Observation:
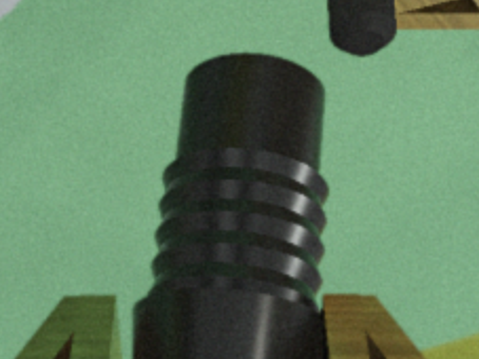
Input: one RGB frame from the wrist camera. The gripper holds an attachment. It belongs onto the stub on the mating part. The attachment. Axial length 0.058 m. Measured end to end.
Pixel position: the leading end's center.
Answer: x=255, y=89
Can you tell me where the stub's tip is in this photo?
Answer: x=363, y=43
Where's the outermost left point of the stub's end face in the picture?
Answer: x=342, y=45
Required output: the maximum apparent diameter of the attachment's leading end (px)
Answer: 142 px
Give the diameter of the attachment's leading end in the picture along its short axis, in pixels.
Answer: 72 px
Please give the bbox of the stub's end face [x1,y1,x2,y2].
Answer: [342, 30, 384, 56]
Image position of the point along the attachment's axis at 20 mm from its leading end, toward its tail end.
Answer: x=235, y=287
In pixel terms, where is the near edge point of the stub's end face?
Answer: x=364, y=30
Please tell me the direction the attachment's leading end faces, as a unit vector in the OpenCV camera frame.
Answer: [0.10, -0.94, 0.32]
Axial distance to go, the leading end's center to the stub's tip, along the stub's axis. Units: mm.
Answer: 4.4 mm
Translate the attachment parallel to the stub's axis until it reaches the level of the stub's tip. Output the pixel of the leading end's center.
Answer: x=254, y=51
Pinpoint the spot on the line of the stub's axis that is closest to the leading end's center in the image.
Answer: x=366, y=81
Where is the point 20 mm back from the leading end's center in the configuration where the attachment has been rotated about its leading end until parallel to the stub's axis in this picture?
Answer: x=258, y=278
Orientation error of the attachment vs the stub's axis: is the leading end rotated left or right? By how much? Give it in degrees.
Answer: Right, 6°
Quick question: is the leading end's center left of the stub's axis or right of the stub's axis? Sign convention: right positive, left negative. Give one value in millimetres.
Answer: -10.5
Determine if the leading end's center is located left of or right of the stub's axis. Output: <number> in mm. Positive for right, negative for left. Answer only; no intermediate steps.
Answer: -10.5
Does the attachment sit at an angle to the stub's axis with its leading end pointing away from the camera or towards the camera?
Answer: Towards
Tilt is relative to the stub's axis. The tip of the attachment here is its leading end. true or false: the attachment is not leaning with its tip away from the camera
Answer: true
